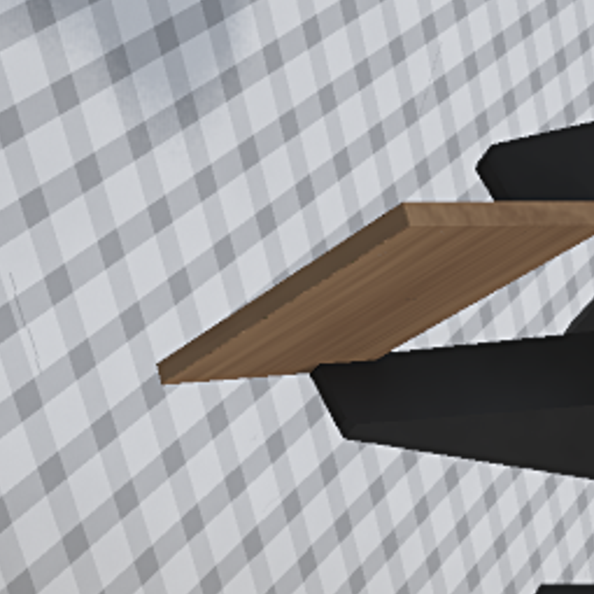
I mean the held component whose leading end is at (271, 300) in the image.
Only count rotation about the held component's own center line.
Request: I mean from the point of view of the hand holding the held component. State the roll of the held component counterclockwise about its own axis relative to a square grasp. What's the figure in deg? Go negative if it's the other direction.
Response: 17.4
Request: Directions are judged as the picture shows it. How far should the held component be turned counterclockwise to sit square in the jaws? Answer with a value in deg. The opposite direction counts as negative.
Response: 17.4
